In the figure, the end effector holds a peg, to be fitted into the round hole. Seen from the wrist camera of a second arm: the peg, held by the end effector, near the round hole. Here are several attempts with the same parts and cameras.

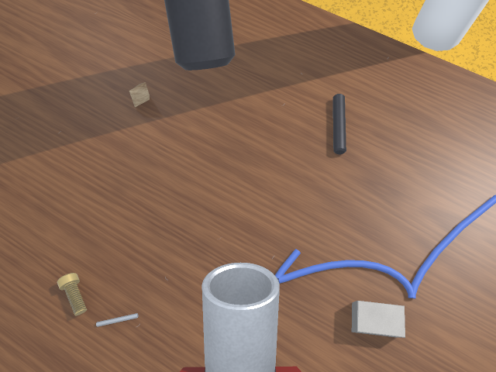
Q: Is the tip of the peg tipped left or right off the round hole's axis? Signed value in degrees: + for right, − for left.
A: 7

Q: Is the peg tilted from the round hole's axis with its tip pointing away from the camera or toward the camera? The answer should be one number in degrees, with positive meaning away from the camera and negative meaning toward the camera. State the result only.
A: 1
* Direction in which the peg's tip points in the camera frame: [0.11, 0.91, 0.39]

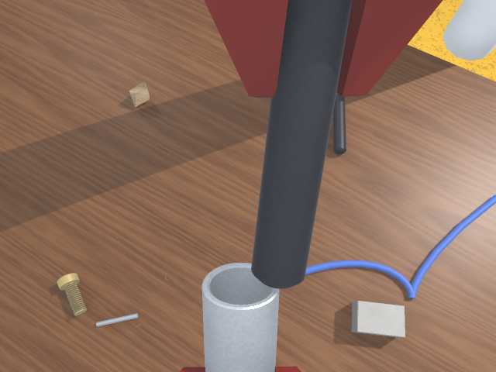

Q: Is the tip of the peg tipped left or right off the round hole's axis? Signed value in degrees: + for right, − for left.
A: -5

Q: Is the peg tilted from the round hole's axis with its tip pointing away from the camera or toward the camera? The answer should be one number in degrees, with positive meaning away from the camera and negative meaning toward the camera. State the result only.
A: -2
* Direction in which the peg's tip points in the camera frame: [-0.10, 0.94, 0.34]

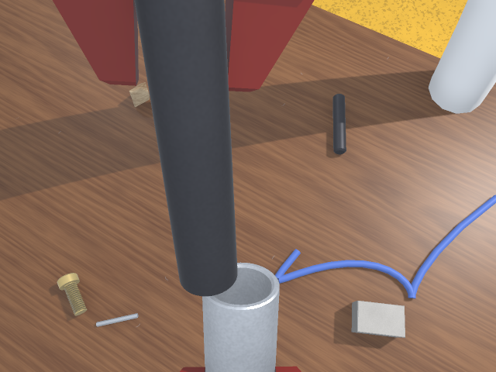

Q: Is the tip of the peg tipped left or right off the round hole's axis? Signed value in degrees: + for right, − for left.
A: 3

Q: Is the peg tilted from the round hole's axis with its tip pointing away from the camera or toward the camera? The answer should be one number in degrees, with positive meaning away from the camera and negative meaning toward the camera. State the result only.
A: 11
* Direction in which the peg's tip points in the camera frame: [0.02, 0.85, 0.53]

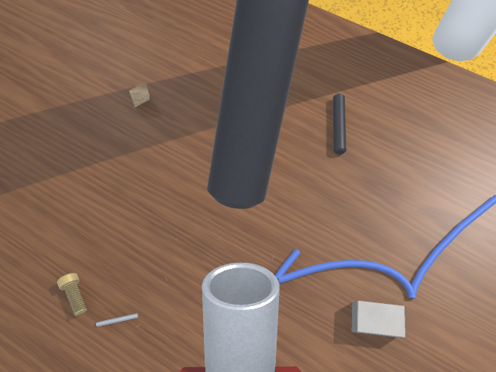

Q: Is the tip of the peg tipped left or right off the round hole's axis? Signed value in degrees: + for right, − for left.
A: -10

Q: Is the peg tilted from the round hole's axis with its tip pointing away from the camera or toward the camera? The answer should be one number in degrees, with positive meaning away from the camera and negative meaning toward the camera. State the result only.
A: 0
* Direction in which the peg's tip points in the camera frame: [-0.18, 0.91, 0.36]

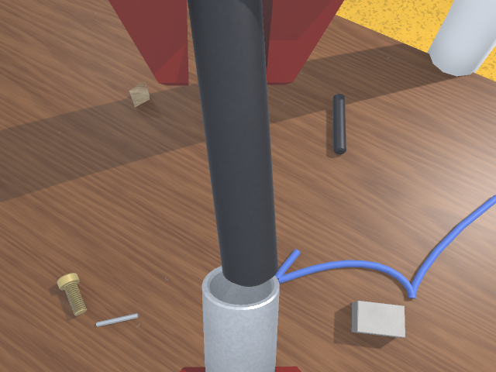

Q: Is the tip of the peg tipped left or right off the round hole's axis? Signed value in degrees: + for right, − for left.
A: 5

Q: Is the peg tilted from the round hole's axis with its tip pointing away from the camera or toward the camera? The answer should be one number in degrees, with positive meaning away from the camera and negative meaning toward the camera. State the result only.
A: 1
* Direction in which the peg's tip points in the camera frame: [0.08, 0.92, 0.38]

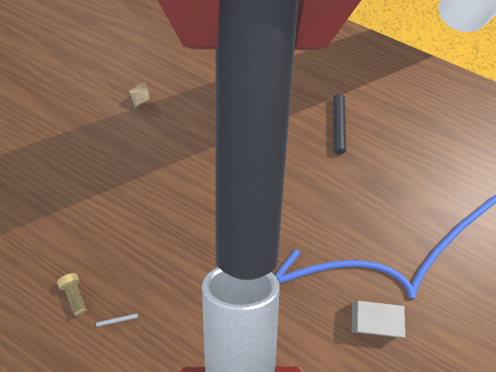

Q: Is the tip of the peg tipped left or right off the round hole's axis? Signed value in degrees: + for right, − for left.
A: -1

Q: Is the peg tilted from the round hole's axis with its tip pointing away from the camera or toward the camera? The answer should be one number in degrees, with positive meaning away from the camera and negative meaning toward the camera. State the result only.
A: 2
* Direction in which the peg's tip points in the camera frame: [-0.03, 0.92, 0.39]

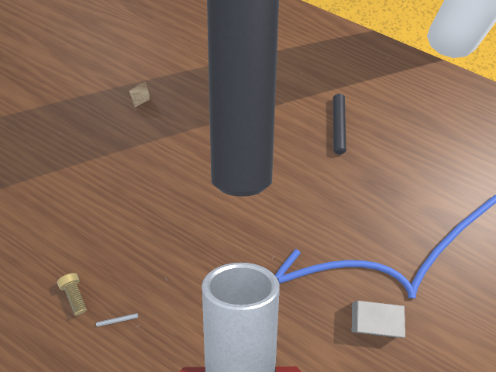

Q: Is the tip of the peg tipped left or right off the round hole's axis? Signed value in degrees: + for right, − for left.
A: 0

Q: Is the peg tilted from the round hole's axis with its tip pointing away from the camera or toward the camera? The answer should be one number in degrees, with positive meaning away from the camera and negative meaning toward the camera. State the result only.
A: 0
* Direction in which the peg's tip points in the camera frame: [-0.01, 0.93, 0.36]

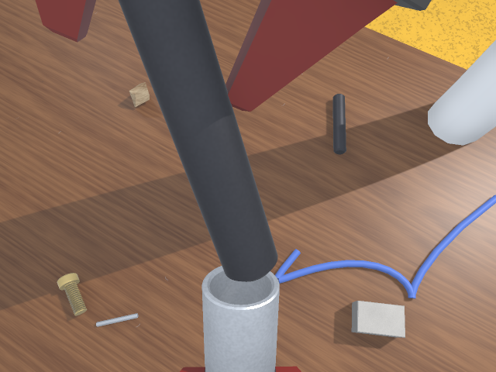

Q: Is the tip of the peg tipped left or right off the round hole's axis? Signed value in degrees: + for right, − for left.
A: 17

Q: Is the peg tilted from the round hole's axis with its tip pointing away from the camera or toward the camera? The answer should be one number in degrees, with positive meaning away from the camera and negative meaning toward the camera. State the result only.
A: 5
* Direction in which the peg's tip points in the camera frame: [0.27, 0.86, 0.42]
